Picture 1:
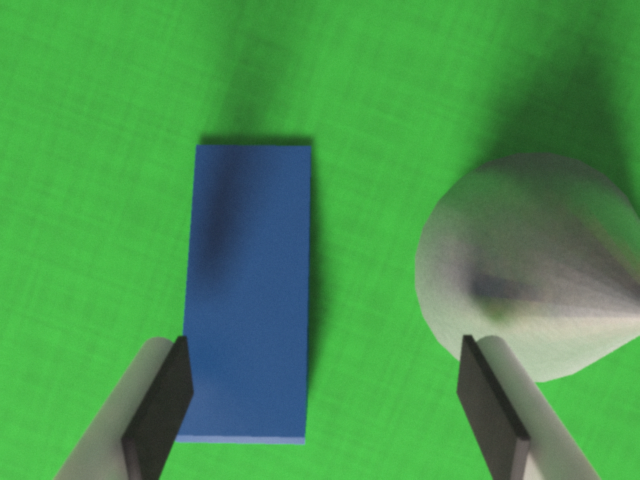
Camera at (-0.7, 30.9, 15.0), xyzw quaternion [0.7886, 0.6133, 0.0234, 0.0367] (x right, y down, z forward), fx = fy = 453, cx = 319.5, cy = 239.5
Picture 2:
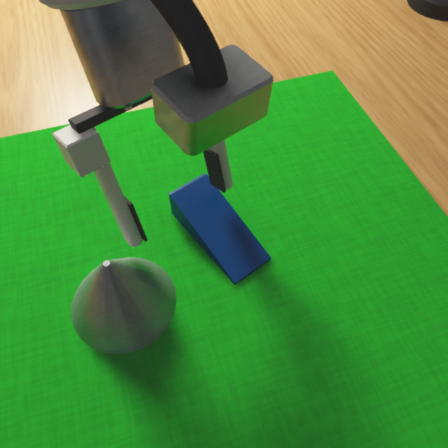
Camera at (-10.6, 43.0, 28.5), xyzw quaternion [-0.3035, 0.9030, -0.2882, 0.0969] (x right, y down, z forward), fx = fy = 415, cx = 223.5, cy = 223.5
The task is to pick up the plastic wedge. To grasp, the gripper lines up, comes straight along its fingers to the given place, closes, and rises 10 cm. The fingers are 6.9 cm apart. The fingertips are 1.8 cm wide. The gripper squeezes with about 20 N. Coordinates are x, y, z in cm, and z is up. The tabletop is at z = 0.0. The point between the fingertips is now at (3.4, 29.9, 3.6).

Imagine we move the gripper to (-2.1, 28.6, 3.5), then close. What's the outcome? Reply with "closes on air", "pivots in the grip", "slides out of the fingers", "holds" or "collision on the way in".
closes on air

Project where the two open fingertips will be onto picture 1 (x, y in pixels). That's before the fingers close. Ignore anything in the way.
(85, 169) and (359, 167)

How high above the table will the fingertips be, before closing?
3.5 cm
